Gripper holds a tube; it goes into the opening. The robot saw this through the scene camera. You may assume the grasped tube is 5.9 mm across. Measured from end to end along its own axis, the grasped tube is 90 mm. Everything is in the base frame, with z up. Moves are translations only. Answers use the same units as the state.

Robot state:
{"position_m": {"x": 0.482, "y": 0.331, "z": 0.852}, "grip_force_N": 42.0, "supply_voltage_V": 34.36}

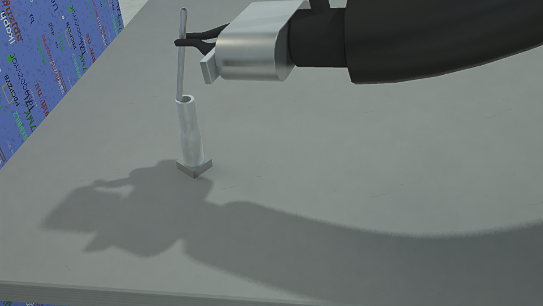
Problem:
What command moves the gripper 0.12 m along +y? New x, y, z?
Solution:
{"x": 0.482, "y": 0.451, "z": 0.852}
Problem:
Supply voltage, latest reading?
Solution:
34.36 V
